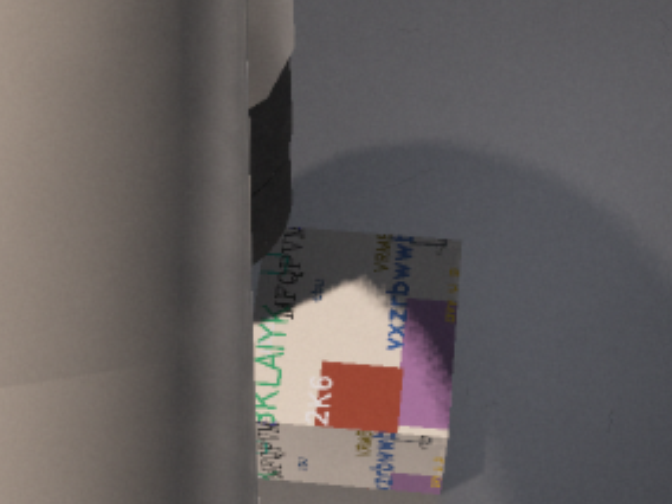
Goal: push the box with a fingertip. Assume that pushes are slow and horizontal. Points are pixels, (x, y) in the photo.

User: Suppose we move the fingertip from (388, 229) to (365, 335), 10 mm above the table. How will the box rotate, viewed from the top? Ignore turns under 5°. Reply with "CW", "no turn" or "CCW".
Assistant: no turn
